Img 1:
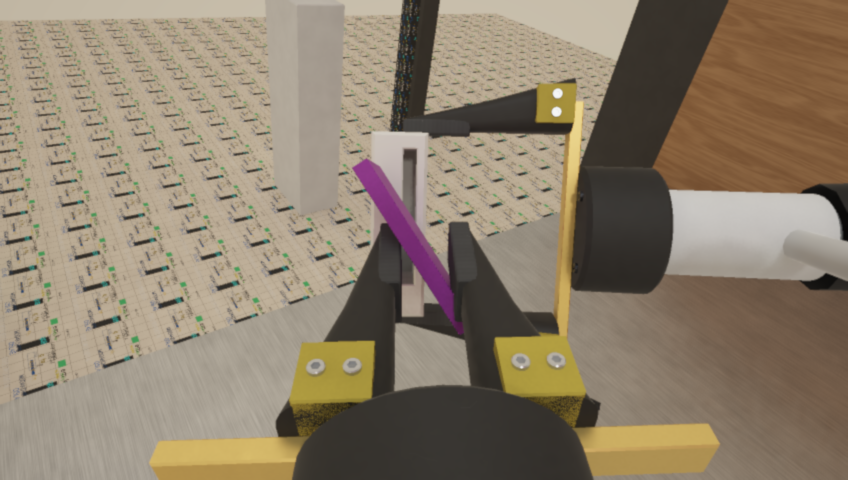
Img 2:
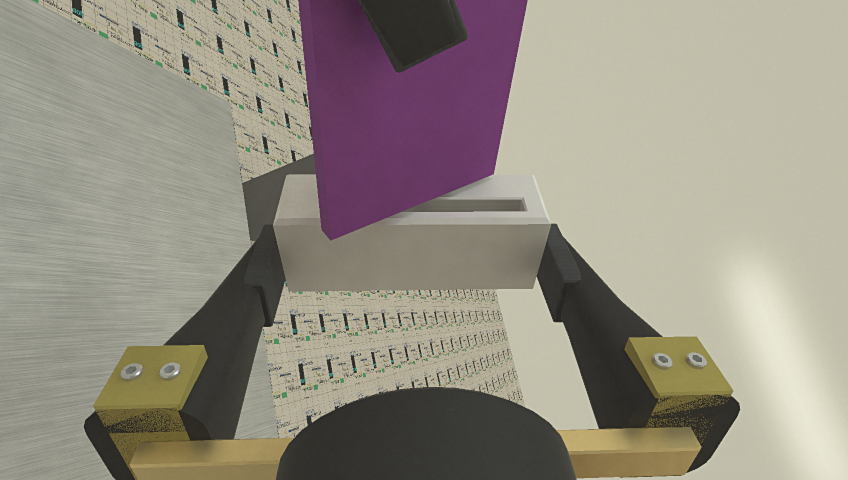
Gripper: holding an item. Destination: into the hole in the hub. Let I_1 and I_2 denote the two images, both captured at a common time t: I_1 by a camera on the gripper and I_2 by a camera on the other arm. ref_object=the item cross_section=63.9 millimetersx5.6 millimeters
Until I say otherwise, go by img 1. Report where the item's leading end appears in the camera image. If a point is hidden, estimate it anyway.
x=411, y=227
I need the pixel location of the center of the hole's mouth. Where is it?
x=408, y=218
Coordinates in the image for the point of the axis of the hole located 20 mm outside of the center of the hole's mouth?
x=409, y=222
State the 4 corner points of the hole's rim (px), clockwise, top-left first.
x=403, y=148, x=417, y=149, x=413, y=284, x=400, y=284
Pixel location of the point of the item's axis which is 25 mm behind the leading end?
x=412, y=232
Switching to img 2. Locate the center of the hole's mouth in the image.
x=426, y=204
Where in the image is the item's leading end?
x=414, y=200
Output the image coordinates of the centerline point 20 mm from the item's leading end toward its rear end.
x=418, y=146
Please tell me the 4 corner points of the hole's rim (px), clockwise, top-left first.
x=328, y=198, x=522, y=198, x=525, y=210, x=326, y=210
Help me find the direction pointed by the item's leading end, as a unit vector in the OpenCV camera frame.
[-0.06, 0.73, 0.68]
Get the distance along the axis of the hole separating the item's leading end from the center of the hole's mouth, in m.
0.0030
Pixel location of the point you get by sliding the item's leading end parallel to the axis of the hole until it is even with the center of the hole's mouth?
x=414, y=207
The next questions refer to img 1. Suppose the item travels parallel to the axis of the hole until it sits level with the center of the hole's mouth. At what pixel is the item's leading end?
x=411, y=226
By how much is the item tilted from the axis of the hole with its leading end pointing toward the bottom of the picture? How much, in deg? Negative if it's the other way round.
2
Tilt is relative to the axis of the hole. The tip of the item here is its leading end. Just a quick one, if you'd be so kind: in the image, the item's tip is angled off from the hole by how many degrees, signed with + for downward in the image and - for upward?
+2°
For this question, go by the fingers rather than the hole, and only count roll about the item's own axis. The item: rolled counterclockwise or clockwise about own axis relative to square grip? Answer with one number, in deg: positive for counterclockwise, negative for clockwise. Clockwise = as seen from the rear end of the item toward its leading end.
31
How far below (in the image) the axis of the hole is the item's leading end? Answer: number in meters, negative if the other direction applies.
0.0041
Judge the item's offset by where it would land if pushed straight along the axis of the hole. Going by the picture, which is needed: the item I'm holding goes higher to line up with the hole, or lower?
higher
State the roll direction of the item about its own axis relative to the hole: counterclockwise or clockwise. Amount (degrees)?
34° counterclockwise
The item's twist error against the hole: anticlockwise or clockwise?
The twist error is anticlockwise.
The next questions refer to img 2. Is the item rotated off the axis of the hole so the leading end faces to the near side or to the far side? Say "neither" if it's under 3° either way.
neither
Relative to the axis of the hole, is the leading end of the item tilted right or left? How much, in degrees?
2° left
